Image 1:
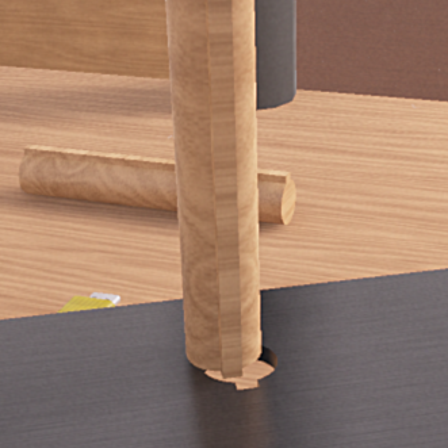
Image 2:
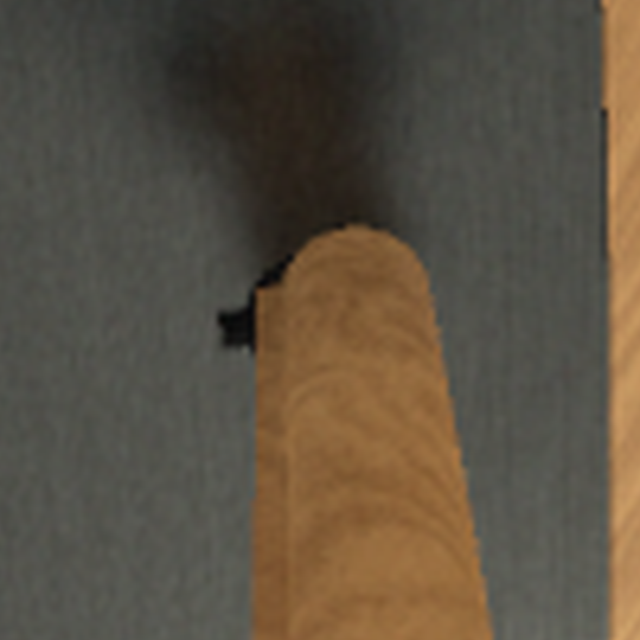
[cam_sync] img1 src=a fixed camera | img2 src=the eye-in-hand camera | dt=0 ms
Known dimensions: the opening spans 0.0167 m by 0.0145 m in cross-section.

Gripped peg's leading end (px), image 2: (355, 297)
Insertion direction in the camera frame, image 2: [0.01, -0.51, 0.86]
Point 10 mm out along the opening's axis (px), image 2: (325, 363)
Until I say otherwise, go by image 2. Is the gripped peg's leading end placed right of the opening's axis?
Yes
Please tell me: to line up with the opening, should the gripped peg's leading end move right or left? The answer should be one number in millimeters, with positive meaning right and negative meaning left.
-4
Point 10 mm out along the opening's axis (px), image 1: (237, 314)
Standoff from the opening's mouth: 1 mm
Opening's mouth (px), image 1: (239, 361)
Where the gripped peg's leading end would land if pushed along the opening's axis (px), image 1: (223, 353)
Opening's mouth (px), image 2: (318, 321)
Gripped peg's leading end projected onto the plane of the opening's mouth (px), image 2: (355, 295)
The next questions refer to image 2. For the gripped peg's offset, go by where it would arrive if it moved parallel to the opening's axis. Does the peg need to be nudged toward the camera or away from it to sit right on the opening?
Away from it
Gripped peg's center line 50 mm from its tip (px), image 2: (381, 551)
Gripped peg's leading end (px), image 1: (223, 350)
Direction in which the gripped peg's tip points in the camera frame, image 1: [0.00, 0.87, 0.49]
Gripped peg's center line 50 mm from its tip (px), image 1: (213, 99)
